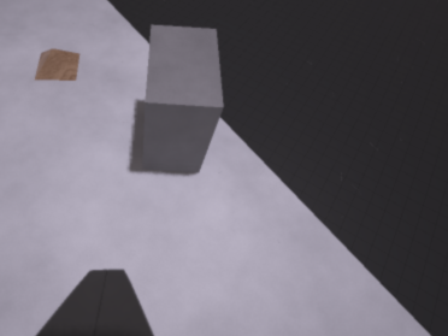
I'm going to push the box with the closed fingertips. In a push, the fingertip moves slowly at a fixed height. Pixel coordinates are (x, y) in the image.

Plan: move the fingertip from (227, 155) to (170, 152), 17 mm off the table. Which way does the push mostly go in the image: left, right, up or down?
left

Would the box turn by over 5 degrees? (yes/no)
yes
